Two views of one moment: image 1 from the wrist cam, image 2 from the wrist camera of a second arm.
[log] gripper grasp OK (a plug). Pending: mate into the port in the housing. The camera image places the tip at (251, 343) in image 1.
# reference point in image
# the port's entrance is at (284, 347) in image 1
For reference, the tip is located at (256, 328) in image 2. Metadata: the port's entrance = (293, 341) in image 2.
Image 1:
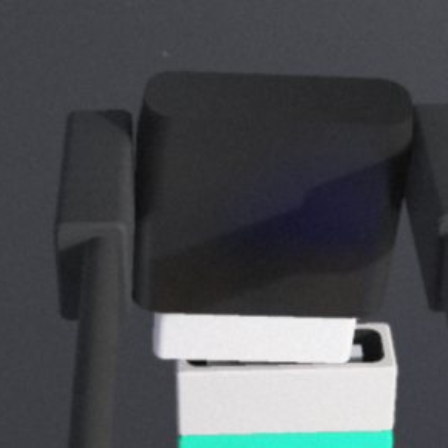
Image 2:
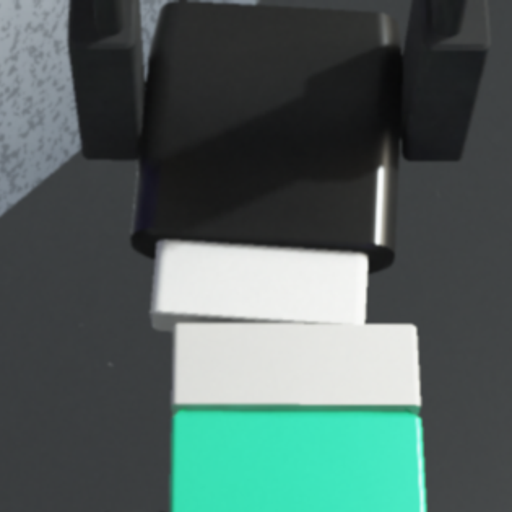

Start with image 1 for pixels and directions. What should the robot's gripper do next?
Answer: Tilt the plug's rear end 4° left and 7° away from the camera, pivoting on its tip. Shift the plug 4.5 mm right and 0.9 mm away from the camera. Then slide it straight in.
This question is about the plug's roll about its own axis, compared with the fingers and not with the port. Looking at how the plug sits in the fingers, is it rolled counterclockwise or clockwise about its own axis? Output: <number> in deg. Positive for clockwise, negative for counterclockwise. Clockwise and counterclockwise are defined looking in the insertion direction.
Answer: 0
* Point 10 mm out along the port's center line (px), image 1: (285, 290)
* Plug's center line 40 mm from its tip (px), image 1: (276, 119)
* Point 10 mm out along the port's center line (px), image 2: (291, 271)
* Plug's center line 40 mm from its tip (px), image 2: (276, 47)
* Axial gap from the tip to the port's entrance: 1.4 mm
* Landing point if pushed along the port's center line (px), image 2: (256, 338)
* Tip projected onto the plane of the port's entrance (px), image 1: (251, 351)
